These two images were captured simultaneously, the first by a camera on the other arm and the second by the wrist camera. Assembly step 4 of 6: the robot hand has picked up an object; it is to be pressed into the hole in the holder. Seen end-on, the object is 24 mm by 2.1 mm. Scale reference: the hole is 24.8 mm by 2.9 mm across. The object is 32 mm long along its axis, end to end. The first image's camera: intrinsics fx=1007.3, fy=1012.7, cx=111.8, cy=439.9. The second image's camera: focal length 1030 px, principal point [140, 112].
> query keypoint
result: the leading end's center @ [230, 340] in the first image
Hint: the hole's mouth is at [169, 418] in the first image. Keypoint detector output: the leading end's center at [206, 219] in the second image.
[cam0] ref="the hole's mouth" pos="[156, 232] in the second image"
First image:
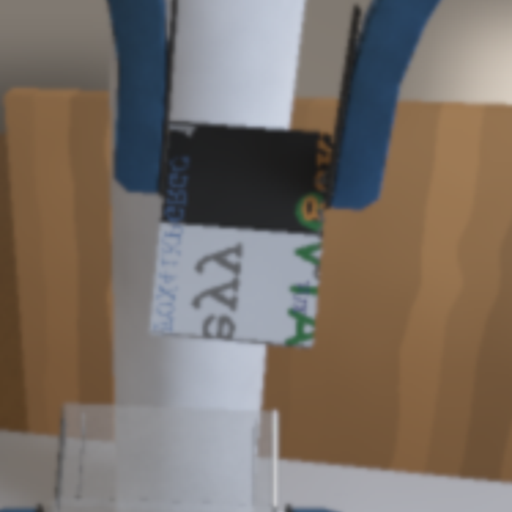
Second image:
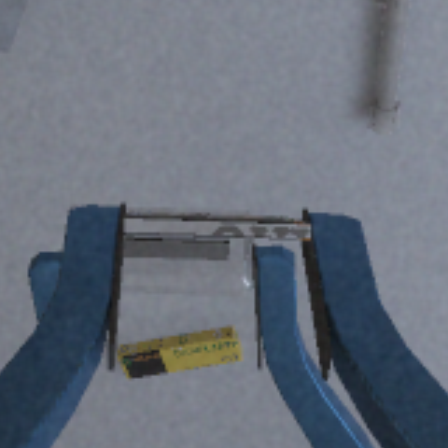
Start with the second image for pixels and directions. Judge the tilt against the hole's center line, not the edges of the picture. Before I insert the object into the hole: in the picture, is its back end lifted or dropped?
Dropped
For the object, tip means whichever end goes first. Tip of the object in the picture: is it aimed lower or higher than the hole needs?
higher
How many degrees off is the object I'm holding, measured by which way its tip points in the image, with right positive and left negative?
-2.5°
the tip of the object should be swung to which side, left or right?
right
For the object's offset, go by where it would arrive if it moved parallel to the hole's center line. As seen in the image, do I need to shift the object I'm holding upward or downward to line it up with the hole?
upward
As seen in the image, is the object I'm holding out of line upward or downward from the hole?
downward
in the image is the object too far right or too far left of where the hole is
too far right
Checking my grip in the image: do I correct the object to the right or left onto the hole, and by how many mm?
Left, 8.5 mm
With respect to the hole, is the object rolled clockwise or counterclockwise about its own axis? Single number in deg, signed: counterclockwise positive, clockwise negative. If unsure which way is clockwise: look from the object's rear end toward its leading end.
0.0
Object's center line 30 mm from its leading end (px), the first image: [249, 141]
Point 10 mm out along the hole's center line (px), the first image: [171, 356]
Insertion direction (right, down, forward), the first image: [-0.06, 0.94, -0.34]
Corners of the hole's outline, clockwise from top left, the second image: [84, 222], [229, 226], [229, 243], [83, 238]
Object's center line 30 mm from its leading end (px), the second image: [216, 227]
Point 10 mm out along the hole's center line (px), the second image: [153, 216]
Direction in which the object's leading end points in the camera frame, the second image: [0.02, 0.07, 1.00]
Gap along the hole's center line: 12.4 mm
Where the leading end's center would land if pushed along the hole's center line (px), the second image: [206, 239]
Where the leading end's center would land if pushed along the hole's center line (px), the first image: [228, 418]
